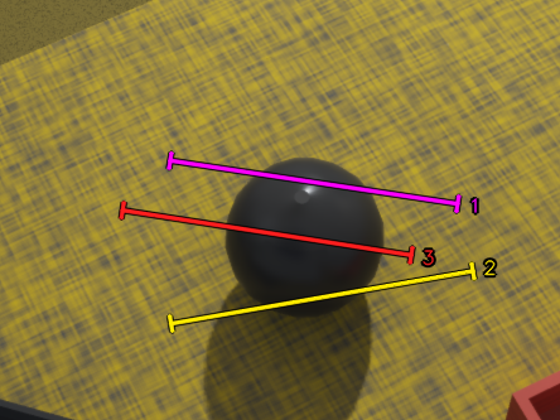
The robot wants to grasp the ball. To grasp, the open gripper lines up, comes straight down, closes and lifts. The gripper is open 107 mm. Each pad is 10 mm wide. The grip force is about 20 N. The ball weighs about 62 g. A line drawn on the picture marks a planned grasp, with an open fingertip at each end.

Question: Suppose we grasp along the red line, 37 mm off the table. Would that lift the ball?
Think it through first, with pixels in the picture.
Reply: Open fingertips: [122, 210] and [411, 255]
Way in: clear.
The fingers overlap it by 22 mm from their tips.
Width at the pads: 56 mm
Once gripped, the pads press on it about 10° from head-on.
Weight: about 62 g
Center of mass: [304, 237], 5 mm horizontally from the middle of where it's gripped
The pads can hold that.
Answer: Yes
